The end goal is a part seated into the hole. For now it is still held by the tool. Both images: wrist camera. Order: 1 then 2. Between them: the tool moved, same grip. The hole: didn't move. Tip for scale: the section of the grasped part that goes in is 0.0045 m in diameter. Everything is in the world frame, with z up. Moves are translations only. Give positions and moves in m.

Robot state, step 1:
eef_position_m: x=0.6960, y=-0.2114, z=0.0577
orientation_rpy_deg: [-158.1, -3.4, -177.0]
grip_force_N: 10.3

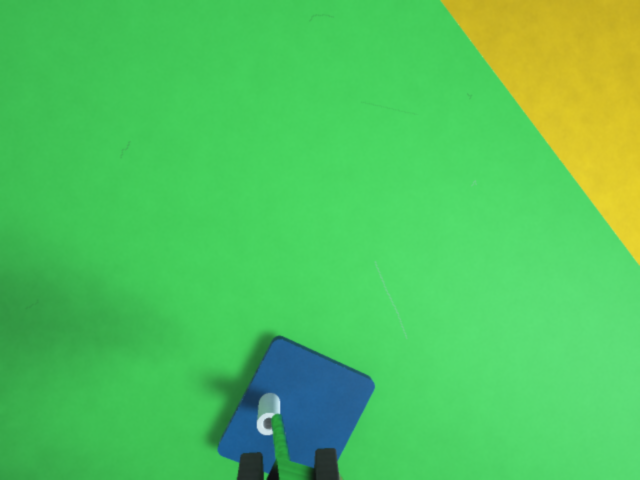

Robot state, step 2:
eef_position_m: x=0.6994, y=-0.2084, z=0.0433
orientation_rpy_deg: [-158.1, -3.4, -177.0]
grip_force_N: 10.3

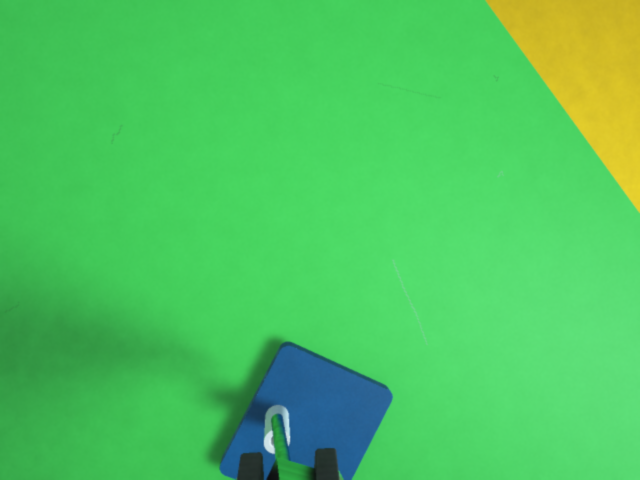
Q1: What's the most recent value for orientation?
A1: [-158.1, -3.4, -177.0]

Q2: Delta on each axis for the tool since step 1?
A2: x=0.0034, y=0.0030, z=-0.0144

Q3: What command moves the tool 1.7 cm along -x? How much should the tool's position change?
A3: x=-0.0170, y=0.0000, z=0.0000

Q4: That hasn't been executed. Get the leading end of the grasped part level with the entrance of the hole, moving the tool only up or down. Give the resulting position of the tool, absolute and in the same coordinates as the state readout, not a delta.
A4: x=0.6994, y=-0.2084, z=0.0413
